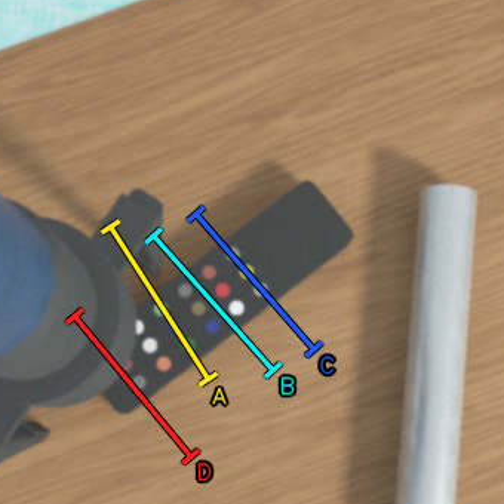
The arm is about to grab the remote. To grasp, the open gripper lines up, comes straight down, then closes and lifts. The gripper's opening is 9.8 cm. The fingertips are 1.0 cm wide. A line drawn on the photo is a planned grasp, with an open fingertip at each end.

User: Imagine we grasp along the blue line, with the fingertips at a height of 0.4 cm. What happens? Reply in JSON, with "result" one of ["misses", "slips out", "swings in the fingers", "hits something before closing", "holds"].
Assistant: {"result": "holds"}
